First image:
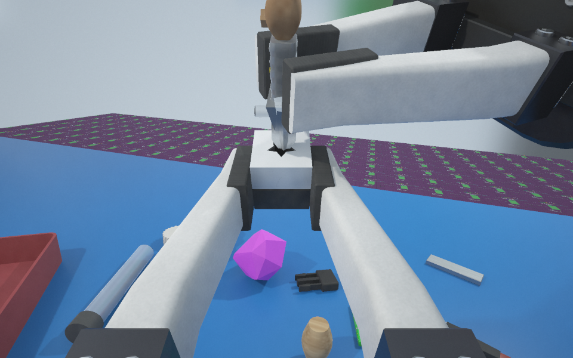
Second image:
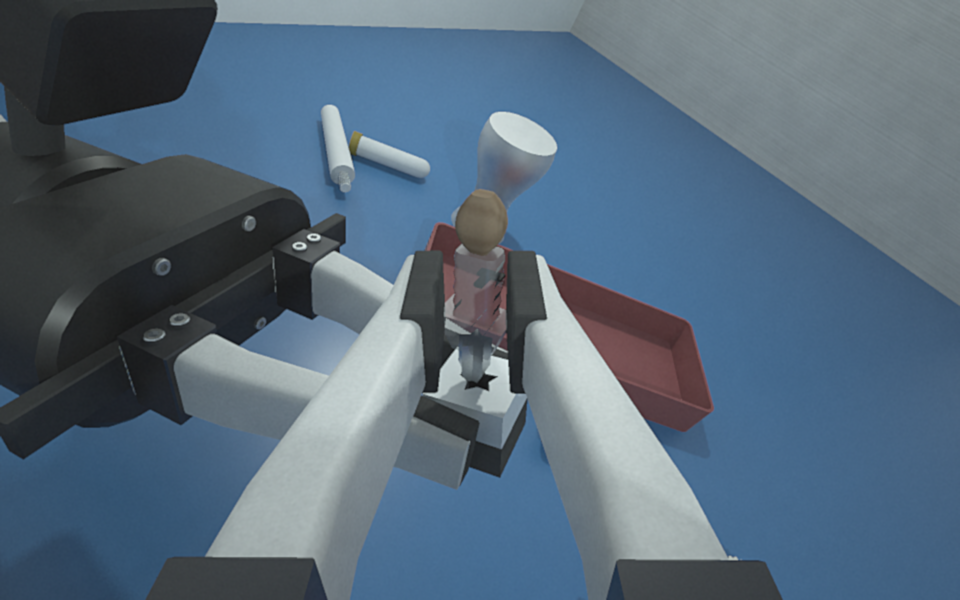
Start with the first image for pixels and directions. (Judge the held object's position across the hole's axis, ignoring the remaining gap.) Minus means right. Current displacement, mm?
-1.0 mm

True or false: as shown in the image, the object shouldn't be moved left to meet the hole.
False

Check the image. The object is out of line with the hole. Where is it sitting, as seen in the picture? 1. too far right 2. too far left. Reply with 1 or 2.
1

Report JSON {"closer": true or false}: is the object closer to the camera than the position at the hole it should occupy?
{"closer": true}

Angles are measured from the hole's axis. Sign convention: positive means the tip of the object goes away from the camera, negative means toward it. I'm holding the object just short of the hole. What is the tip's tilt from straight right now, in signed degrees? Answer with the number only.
-3
